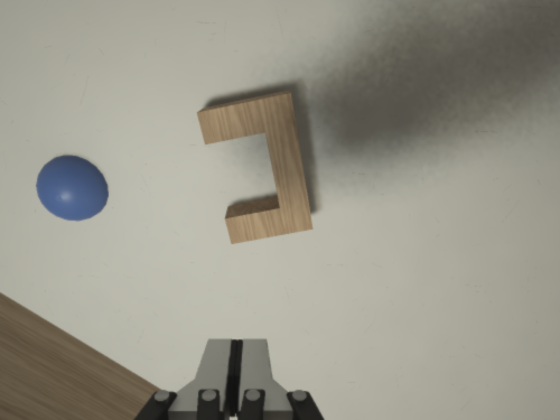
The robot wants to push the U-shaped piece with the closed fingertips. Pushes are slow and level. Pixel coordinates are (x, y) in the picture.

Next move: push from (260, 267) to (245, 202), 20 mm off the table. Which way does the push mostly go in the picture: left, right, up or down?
up

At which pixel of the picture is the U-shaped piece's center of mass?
(267, 168)

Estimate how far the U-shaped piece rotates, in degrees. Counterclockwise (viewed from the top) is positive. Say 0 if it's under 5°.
-16
